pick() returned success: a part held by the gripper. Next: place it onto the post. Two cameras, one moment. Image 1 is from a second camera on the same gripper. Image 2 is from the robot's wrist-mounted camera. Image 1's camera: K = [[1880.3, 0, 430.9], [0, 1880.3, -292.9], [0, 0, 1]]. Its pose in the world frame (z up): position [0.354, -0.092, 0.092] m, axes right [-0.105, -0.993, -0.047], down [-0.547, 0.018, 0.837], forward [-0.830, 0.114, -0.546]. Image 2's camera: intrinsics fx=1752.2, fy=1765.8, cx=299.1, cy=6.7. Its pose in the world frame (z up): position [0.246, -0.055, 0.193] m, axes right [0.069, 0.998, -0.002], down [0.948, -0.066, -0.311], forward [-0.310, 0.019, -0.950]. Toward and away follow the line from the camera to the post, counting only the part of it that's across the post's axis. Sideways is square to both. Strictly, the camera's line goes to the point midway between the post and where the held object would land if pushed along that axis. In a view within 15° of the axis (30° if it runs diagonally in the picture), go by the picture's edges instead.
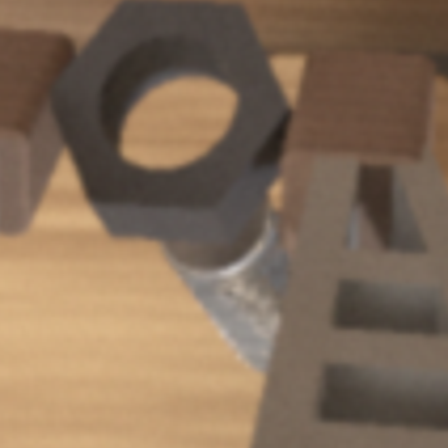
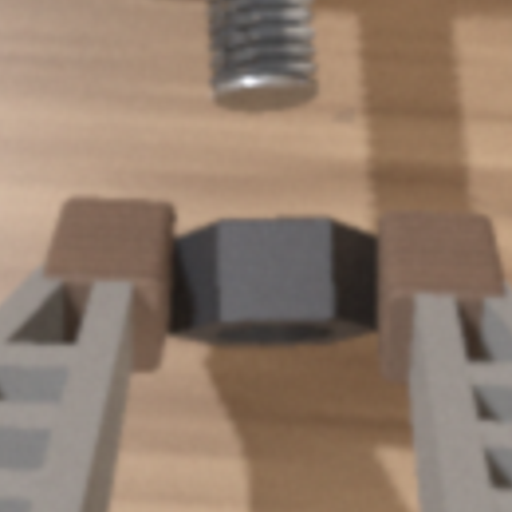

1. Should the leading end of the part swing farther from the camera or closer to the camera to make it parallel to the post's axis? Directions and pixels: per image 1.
closer
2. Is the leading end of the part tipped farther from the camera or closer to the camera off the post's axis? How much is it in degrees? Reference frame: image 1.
farther, 1.9 degrees
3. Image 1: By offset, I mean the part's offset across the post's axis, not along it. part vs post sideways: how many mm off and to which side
1 mm, right
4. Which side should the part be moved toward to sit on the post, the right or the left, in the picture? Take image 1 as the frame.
left
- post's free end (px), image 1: (213, 217)
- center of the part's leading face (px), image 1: (186, 139)
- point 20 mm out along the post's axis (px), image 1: (158, 130)
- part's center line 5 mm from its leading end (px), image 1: (175, 116)
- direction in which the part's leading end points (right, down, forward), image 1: [0.06, 0.54, 0.84]
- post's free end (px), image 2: (265, 98)
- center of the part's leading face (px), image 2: (273, 235)
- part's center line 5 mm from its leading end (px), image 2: (274, 293)
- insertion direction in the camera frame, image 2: [-0.07, -0.95, 0.31]
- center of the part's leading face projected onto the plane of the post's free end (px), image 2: (265, 105)
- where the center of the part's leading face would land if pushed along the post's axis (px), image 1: (216, 190)
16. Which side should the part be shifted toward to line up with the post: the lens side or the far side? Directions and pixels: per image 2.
the lens side
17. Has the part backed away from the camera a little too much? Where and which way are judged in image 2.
Yes
